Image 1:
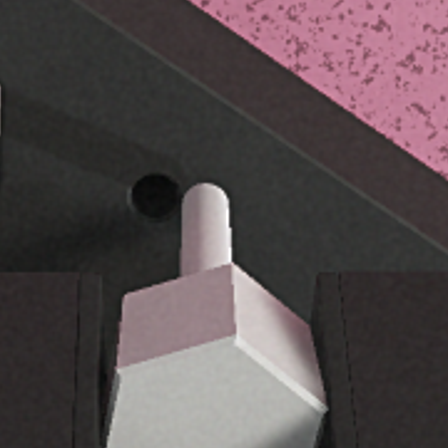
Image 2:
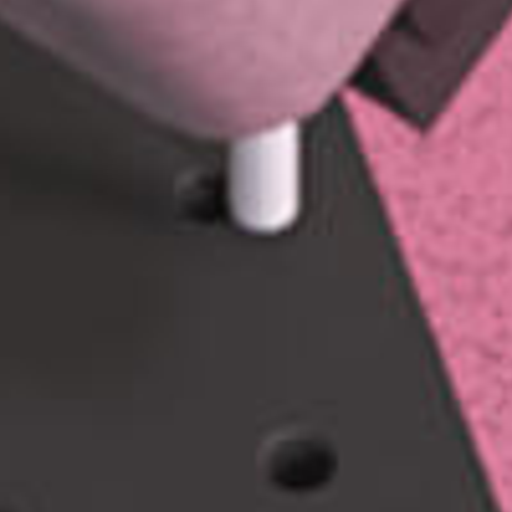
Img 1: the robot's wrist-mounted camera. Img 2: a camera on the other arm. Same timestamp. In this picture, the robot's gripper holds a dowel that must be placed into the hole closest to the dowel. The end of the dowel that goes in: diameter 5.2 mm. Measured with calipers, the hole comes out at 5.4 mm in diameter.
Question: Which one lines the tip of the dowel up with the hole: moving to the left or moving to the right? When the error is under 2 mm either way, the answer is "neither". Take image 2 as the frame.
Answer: Left
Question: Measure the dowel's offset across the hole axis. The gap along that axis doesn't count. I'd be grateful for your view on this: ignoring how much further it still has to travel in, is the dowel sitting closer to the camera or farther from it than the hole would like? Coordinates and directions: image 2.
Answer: closer
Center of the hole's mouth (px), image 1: x=154, y=197
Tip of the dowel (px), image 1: x=205, y=203
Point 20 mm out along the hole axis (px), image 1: x=152, y=274
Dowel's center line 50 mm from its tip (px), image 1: x=209, y=429
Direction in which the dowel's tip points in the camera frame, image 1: [0.03, -0.38, 0.92]
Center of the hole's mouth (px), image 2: x=208, y=196
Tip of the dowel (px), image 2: x=263, y=208
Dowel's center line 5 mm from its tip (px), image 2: x=263, y=166
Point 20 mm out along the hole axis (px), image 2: x=202, y=30
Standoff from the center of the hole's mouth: 2.5 mm
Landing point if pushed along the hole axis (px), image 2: x=263, y=227
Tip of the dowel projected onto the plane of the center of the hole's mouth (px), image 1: x=204, y=195
